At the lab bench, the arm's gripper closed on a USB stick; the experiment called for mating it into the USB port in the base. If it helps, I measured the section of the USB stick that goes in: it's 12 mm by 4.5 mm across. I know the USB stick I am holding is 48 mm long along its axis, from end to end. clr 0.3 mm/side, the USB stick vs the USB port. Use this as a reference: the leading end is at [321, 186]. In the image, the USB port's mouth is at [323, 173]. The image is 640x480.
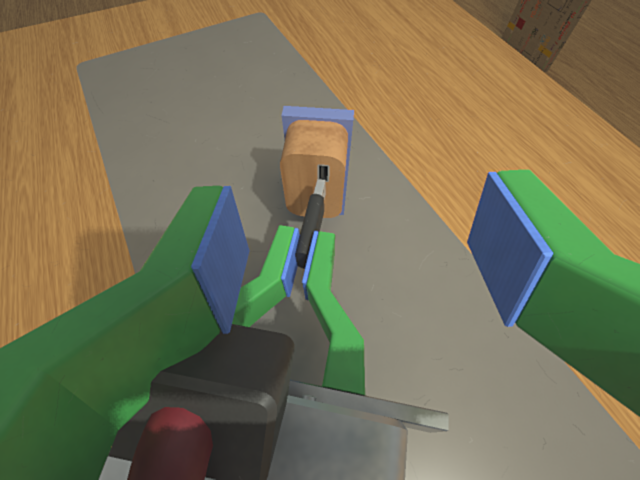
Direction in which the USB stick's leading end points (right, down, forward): [0.20, -0.85, 0.49]
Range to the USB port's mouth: 19.9 cm
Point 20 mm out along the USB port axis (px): [319, 201]
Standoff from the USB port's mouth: 10 mm
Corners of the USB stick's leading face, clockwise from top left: [317, 178], [325, 179], [325, 193], [318, 192]
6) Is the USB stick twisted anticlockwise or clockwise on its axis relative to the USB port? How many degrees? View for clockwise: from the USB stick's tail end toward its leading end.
Anticlockwise, 1°
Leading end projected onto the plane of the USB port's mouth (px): [323, 173]
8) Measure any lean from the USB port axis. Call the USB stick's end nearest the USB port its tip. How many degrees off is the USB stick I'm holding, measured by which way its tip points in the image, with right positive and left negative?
5°
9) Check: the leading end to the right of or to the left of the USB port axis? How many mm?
0 mm
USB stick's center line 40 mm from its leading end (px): [306, 247]
